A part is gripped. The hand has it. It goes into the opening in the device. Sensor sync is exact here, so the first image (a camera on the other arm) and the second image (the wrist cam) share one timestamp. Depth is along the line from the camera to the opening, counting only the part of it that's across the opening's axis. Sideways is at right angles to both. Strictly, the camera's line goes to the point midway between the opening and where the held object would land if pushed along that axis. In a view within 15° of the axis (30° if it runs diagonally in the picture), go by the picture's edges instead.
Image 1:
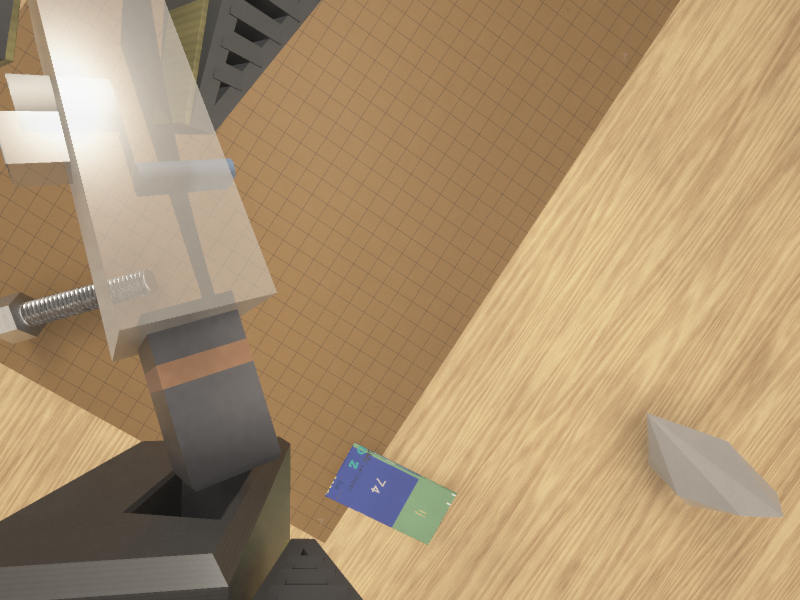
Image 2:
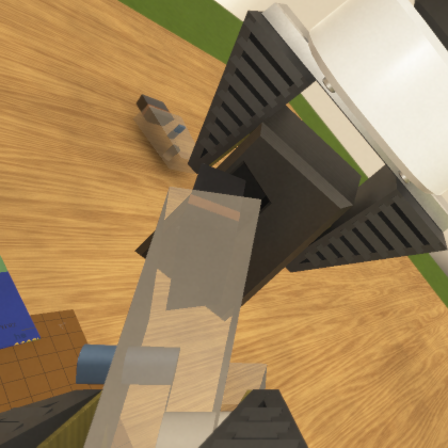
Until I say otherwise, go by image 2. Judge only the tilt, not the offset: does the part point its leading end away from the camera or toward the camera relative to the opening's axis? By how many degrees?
toward, 1.2°
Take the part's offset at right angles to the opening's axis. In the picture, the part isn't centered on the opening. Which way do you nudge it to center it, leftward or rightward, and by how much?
Rightward, 3.5 mm
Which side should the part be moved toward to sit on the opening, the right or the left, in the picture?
right
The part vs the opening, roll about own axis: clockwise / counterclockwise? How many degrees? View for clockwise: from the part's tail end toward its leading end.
counterclockwise, 27.9°
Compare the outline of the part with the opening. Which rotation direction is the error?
Counterclockwise
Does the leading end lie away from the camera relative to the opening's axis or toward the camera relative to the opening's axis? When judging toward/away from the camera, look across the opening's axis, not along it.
toward
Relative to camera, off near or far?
Near
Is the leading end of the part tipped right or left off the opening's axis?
left
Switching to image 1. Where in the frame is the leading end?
[221, 465]
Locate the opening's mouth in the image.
[201, 482]
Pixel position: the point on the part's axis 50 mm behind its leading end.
[136, 182]
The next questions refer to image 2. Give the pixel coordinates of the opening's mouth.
[228, 210]
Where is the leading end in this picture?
[217, 204]
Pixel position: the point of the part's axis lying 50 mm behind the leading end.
[177, 363]
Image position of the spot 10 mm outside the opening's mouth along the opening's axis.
[214, 227]
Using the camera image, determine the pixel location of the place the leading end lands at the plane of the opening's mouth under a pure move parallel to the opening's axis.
[222, 199]
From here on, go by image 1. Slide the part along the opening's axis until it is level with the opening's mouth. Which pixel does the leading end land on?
[220, 484]
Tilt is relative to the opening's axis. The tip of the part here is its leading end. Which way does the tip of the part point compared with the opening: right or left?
Right
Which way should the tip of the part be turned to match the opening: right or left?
Left
